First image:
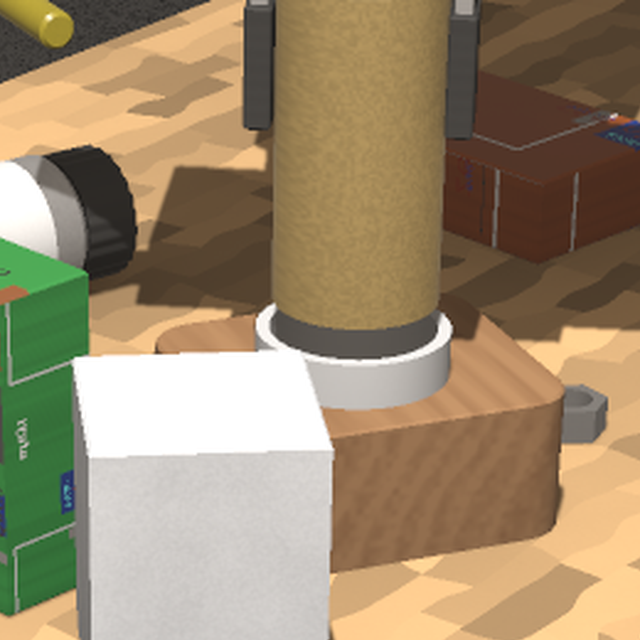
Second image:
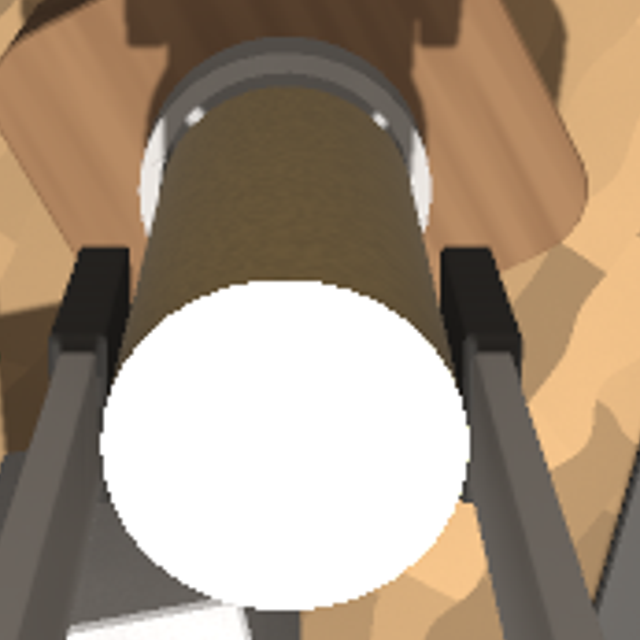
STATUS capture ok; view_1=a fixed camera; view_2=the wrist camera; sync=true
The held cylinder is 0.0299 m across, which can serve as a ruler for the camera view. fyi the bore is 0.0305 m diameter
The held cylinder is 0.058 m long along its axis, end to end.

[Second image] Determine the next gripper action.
It's lined up and straight, so push it straight in.
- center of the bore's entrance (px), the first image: (353, 326)
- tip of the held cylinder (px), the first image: (355, 297)
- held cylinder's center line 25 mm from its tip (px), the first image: (359, 161)
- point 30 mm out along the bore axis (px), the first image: (358, 164)
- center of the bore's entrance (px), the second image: (285, 194)
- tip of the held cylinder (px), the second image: (286, 208)
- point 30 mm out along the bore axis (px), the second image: (285, 292)
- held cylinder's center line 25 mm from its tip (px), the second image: (285, 292)
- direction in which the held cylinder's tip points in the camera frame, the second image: [0.00, -0.27, 0.96]
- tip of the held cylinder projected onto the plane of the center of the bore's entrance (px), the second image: (286, 193)
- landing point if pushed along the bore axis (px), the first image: (354, 326)
